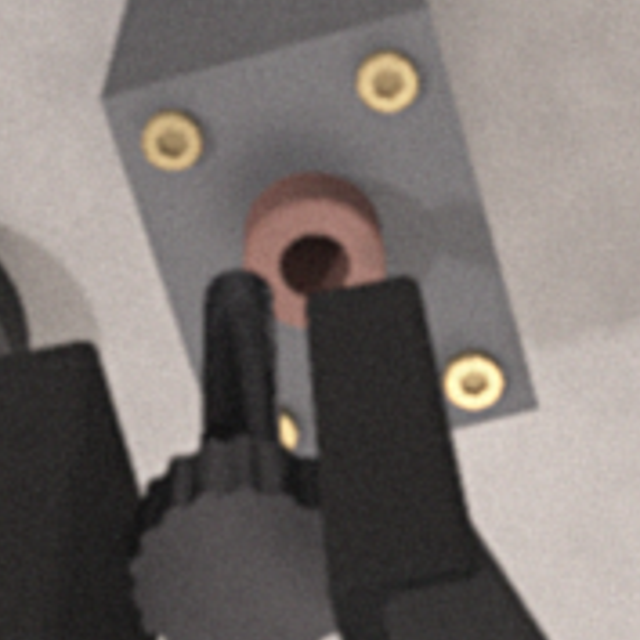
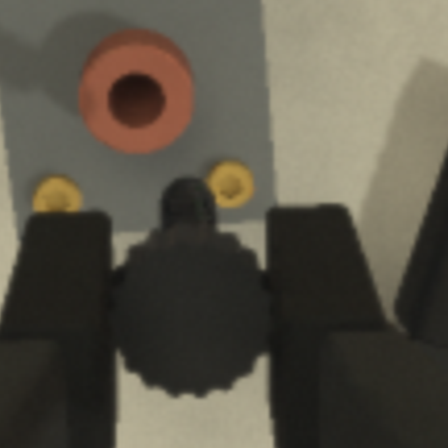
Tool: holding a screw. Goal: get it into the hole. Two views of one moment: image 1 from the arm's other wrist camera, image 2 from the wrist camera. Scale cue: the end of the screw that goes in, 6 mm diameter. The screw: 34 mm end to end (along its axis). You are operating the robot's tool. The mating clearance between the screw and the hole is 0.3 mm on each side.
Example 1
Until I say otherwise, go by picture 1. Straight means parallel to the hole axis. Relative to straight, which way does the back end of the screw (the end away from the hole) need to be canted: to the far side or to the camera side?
Camera side

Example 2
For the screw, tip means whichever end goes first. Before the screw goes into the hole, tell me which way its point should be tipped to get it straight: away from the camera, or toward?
Away

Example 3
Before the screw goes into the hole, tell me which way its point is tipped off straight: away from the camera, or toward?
Toward

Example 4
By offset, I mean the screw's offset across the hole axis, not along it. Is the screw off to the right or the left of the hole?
It's off to the left.

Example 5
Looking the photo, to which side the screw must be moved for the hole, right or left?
Right

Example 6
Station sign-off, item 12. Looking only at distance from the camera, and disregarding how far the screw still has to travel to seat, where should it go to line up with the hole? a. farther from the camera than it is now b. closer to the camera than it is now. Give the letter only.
a
